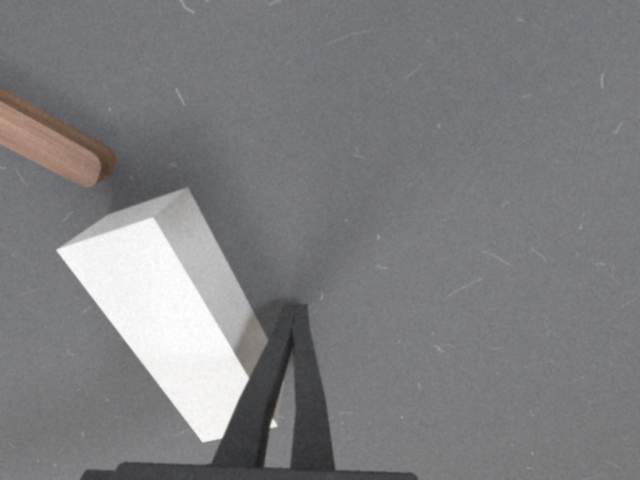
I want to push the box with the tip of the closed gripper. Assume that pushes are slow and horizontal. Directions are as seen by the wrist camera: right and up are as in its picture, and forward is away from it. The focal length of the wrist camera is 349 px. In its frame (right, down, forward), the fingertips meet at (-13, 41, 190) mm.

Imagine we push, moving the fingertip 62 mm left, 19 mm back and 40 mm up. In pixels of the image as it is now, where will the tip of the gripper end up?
(165, 240)

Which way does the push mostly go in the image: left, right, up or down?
left

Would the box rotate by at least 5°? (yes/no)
yes

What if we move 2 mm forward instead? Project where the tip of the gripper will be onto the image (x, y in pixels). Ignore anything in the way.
(296, 314)
